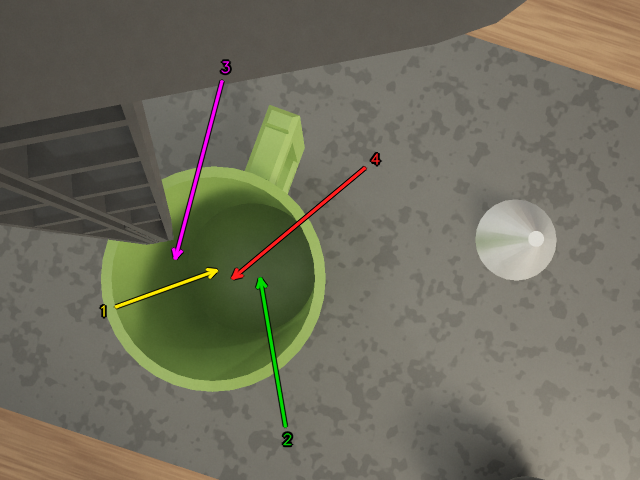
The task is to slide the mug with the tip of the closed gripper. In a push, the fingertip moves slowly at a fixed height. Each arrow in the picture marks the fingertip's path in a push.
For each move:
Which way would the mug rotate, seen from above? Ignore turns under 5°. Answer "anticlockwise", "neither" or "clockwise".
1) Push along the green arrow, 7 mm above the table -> neither
